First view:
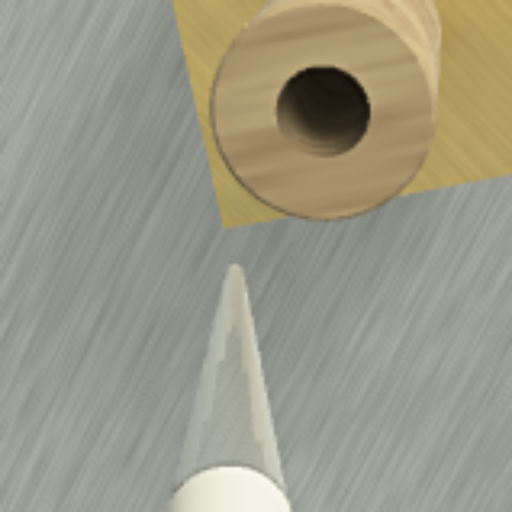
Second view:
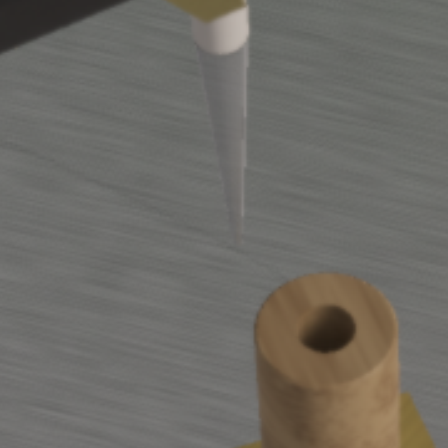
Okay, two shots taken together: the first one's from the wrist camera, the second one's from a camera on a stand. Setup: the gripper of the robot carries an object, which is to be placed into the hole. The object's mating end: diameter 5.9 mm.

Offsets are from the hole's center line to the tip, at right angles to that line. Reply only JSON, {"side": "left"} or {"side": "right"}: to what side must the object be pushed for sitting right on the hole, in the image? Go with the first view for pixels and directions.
{"side": "right"}
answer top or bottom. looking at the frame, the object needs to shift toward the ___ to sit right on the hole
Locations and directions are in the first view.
top
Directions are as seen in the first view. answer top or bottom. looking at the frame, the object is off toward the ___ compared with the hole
bottom
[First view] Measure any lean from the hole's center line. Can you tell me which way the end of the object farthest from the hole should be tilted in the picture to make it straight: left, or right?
Left
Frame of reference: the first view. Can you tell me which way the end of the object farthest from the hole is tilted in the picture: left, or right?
Right
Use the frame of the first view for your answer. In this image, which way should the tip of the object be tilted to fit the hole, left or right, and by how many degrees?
Right, 6 degrees
